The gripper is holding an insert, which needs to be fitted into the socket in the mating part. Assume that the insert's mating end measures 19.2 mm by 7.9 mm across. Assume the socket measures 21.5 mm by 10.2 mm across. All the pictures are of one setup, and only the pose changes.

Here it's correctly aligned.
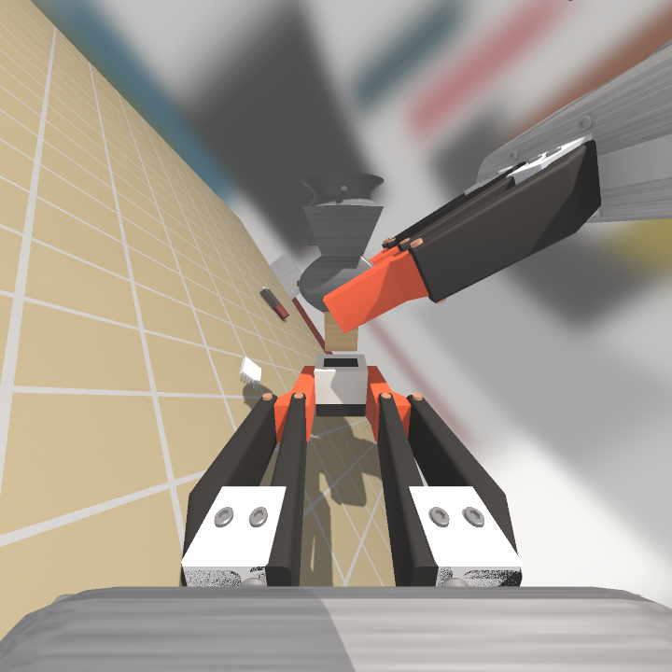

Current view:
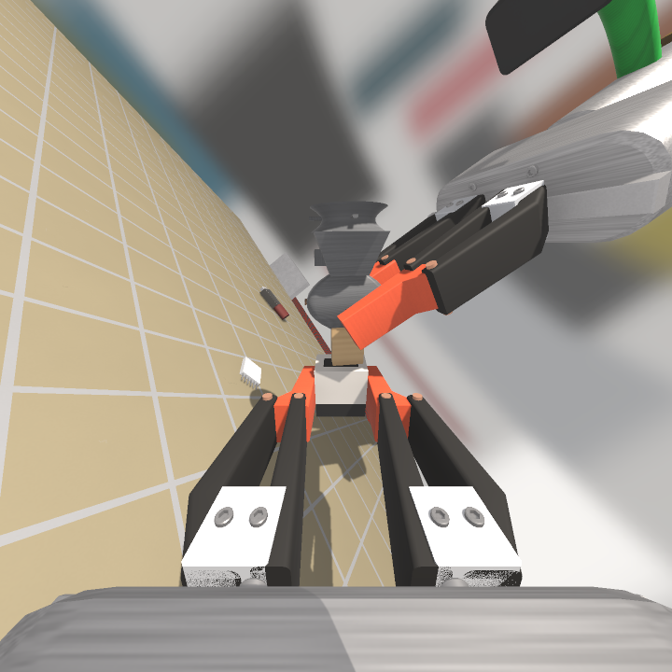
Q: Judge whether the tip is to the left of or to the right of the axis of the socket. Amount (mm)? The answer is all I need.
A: 4 mm right
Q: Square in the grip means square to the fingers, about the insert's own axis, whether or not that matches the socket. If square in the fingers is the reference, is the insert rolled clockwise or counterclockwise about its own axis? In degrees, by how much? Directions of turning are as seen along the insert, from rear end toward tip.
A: 10 degrees clockwise
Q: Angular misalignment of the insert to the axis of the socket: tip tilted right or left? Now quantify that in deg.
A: 1 degree right
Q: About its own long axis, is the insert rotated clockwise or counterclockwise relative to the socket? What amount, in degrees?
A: 6 degrees counterclockwise
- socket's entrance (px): (340, 362)
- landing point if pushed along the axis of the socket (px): (347, 362)

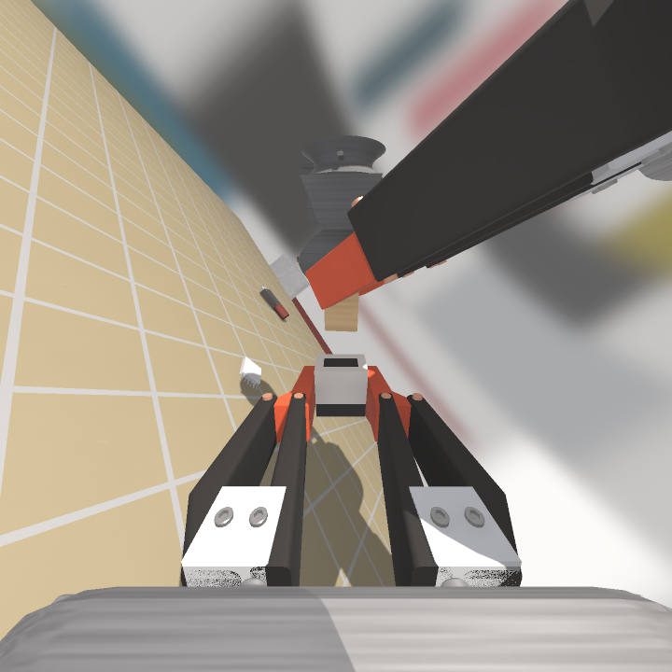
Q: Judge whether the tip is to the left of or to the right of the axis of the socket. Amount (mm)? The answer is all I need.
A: 0 mm
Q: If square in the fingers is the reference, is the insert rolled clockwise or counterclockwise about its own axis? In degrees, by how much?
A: 32 degrees counterclockwise
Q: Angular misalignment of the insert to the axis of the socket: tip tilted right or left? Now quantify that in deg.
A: 0 degrees
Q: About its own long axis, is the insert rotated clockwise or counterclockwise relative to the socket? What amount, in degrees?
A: 6 degrees clockwise
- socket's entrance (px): (340, 362)
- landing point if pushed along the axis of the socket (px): (341, 359)

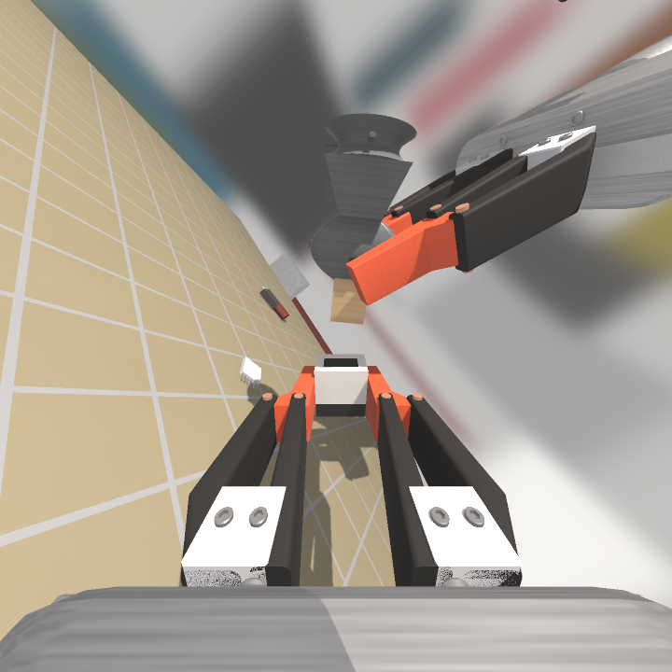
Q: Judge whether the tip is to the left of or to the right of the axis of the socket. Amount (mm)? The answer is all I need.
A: 3 mm right
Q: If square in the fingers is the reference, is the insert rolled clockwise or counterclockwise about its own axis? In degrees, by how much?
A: 19 degrees clockwise
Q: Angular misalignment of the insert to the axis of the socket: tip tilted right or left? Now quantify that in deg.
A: 5 degrees left
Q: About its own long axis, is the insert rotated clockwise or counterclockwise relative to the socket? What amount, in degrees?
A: 3 degrees clockwise
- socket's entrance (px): (340, 362)
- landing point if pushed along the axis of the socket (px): (345, 359)

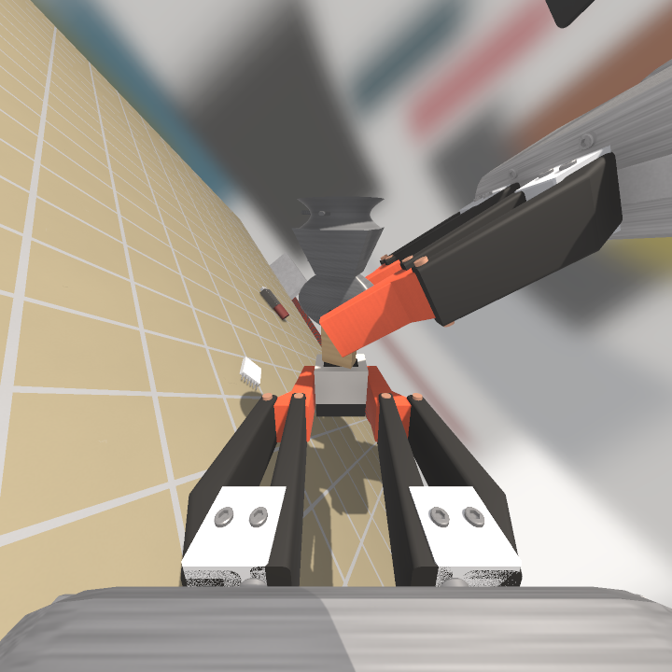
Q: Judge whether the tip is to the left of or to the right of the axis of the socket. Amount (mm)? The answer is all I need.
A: 1 mm left
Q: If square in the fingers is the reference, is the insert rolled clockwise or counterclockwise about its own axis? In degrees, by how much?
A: 24 degrees clockwise
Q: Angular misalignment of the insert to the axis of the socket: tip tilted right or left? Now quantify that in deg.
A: 0 degrees
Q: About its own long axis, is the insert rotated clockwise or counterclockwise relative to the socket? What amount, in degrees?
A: 24 degrees clockwise
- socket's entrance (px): (340, 362)
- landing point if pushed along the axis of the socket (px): (338, 364)

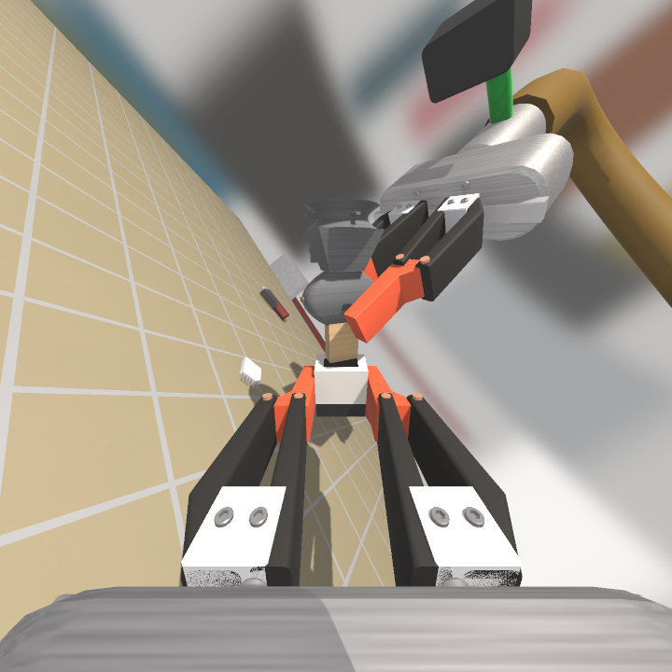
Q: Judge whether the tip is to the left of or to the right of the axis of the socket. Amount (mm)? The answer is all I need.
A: 0 mm
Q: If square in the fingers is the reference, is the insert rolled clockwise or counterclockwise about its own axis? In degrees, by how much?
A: 18 degrees clockwise
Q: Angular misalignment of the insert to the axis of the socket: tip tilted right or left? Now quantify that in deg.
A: 0 degrees
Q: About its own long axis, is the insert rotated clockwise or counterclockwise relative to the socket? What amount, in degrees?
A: 22 degrees counterclockwise
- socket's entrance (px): (340, 362)
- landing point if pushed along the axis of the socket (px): (341, 359)

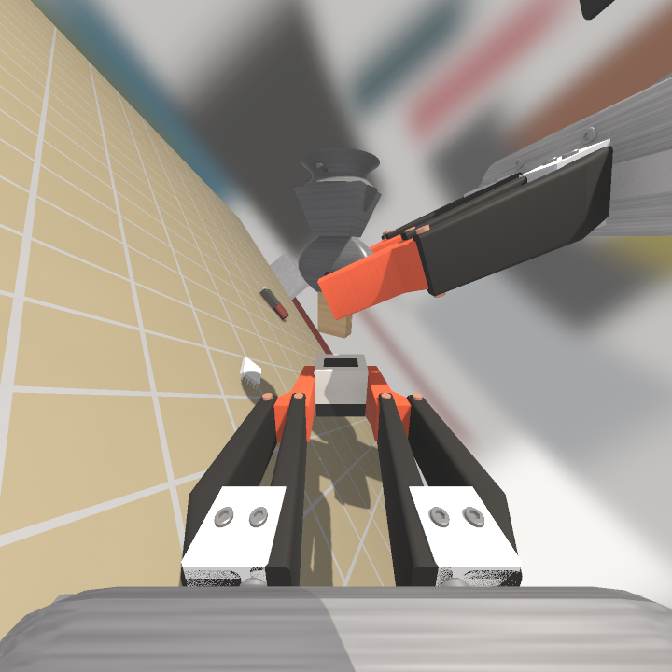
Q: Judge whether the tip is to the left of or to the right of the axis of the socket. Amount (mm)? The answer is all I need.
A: 4 mm left
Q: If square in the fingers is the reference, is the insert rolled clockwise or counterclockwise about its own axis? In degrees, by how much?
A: 29 degrees clockwise
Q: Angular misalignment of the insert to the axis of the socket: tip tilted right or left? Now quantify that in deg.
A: 2 degrees left
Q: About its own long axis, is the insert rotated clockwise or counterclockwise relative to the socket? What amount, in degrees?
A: 29 degrees clockwise
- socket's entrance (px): (340, 362)
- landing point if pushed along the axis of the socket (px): (334, 359)

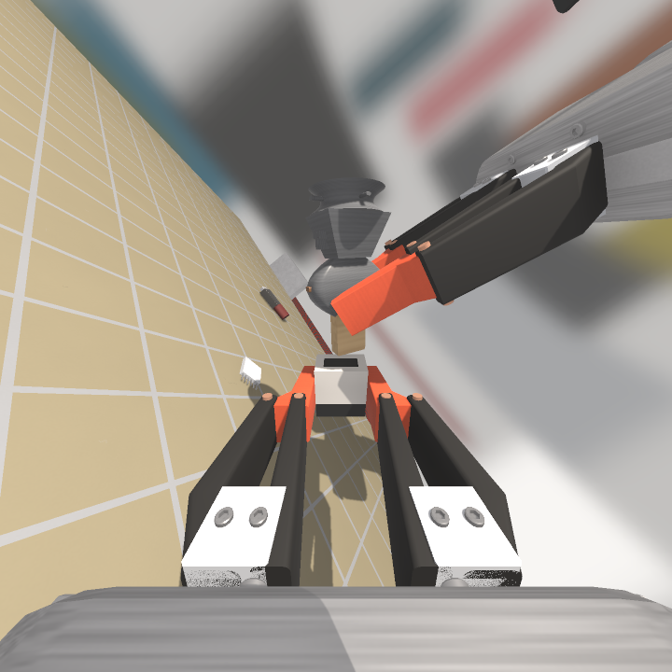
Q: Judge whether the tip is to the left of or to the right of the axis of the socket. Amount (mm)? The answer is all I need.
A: 5 mm right
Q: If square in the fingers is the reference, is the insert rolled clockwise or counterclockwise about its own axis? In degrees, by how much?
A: 28 degrees counterclockwise
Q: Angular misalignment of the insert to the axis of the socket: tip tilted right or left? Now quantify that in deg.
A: 2 degrees right
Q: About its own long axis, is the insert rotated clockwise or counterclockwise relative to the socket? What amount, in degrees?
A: 28 degrees counterclockwise
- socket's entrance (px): (340, 362)
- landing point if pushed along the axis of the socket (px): (348, 362)
